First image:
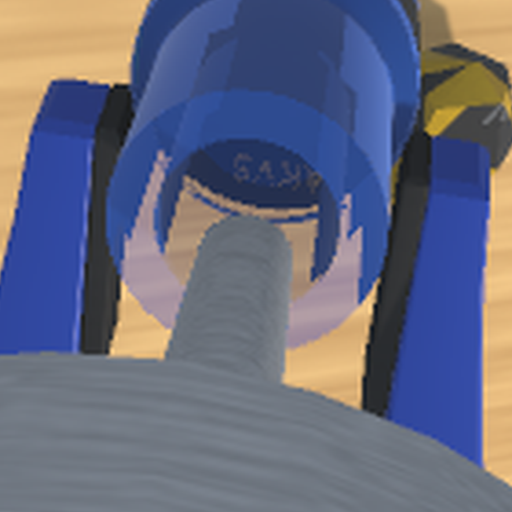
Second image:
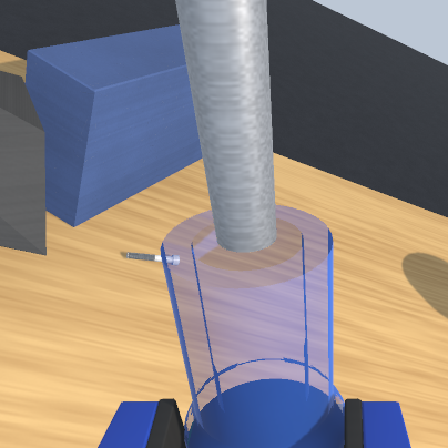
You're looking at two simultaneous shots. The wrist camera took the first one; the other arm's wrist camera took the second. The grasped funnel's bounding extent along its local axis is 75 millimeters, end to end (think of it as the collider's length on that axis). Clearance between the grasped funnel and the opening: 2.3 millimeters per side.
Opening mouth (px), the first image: [246, 227]
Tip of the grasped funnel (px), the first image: [245, 259]
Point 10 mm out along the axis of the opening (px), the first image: [234, 286]
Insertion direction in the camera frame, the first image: [0.02, -0.50, 0.86]
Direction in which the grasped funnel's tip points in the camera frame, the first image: [0.02, -0.50, 0.86]
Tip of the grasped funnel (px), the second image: [246, 237]
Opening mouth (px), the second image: [247, 241]
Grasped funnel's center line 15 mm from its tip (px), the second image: [232, 98]
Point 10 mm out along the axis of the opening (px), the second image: [238, 157]
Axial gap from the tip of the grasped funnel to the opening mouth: 1 mm
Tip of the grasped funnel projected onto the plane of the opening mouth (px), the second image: [248, 248]
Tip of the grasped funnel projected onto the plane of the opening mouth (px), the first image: [247, 250]
